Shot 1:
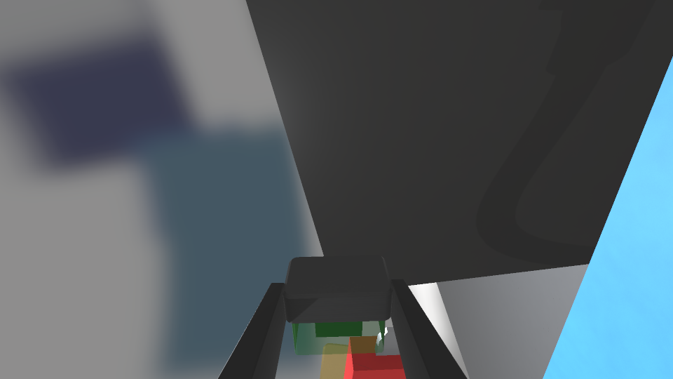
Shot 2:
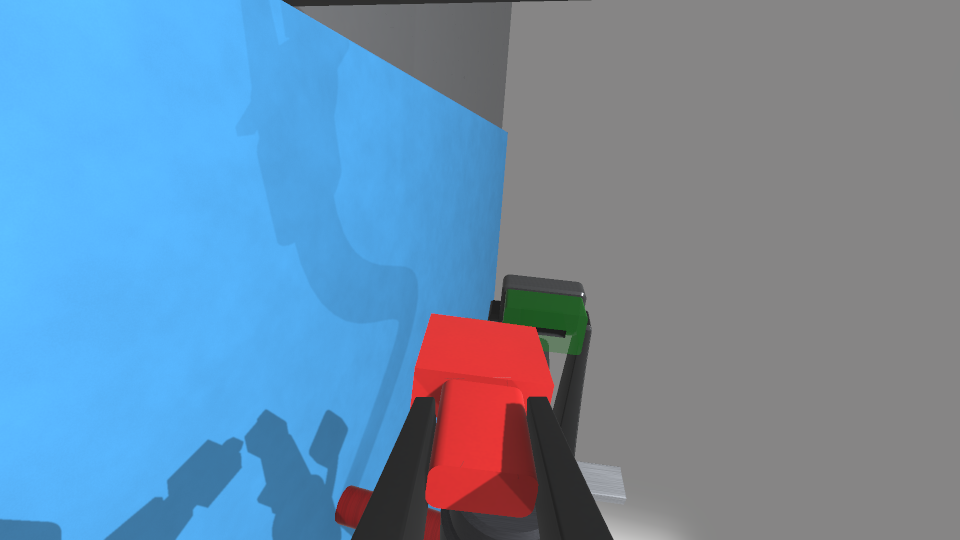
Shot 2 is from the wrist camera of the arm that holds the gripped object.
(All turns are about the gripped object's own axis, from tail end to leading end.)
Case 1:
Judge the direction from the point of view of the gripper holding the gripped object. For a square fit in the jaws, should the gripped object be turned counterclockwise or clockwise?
counterclockwise
